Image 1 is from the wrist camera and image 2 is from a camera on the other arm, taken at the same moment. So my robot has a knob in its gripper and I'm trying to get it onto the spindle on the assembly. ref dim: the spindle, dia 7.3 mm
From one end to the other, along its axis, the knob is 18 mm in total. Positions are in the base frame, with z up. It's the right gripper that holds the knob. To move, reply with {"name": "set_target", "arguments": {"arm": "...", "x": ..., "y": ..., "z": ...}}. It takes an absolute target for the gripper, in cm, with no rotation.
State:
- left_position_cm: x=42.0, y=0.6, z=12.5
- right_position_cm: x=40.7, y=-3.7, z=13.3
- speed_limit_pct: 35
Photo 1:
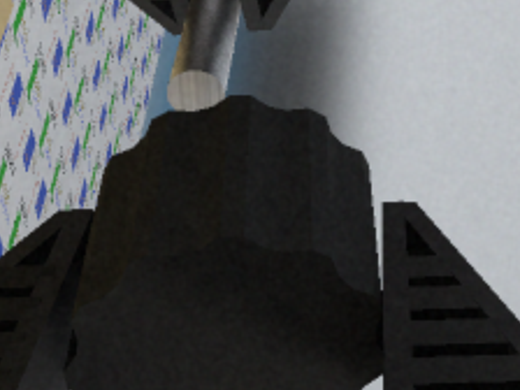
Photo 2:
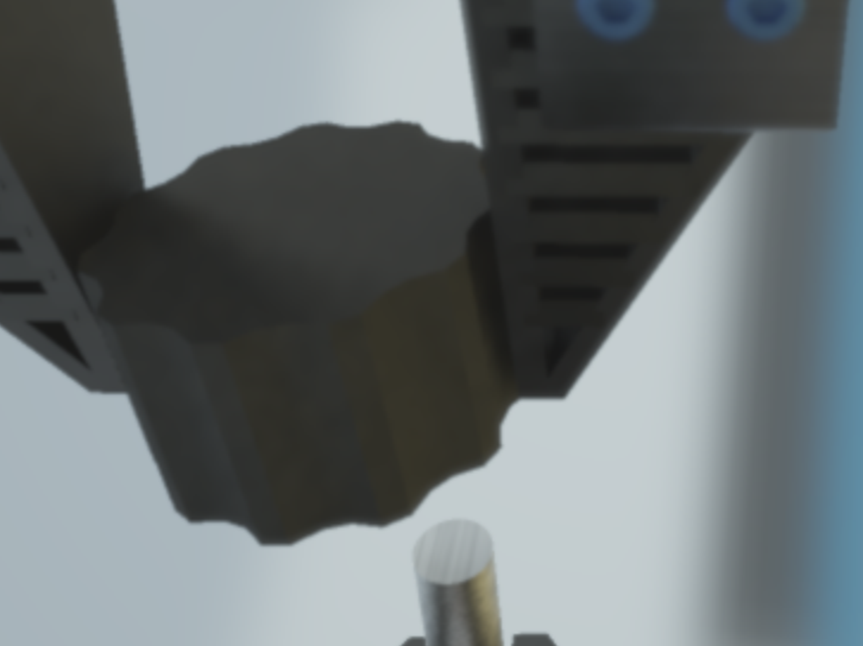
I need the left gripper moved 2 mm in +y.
{"name": "set_target", "arguments": {"arm": "left", "x": 42.0, "y": 0.8, "z": 12.5}}
